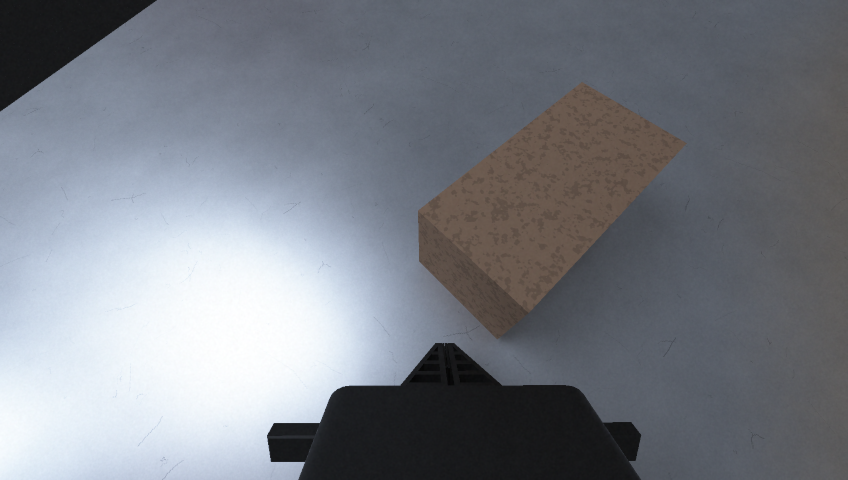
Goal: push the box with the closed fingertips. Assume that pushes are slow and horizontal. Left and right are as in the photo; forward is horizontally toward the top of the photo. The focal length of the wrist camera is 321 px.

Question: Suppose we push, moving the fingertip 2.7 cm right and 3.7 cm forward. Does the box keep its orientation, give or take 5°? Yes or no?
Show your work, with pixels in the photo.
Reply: The push goes from [444, 357] to [493, 281].
In the photo, it goes mostly up.
The center of mass is at [540, 207]. Projected to the push's height, it's at [532, 221].
The push's line passes through the center of mass.
Pushing up, through the center of mass, slides it with almost no turn.
Answer: Yes

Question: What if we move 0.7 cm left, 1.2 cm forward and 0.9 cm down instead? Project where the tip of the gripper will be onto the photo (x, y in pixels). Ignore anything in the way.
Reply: [429, 334]

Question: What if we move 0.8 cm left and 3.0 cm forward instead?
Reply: [427, 295]
